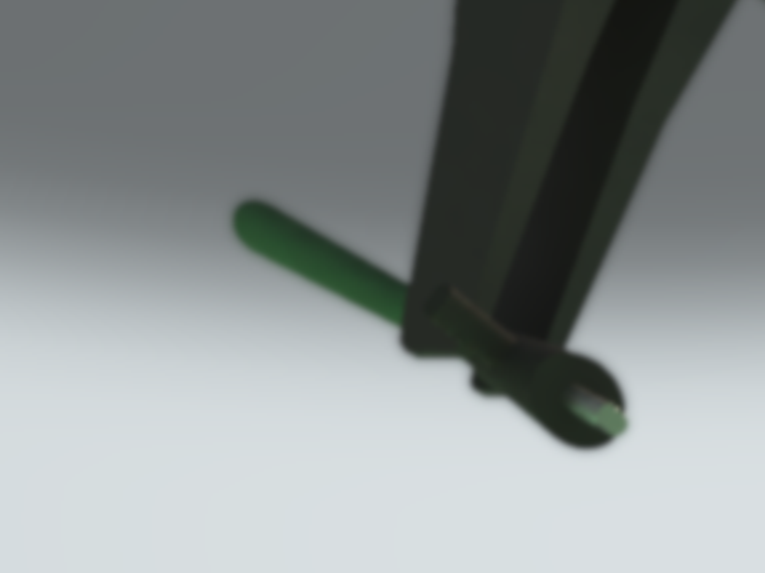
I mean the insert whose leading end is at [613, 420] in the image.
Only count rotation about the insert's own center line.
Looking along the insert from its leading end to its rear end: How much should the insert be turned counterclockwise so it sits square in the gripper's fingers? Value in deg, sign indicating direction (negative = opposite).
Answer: 6
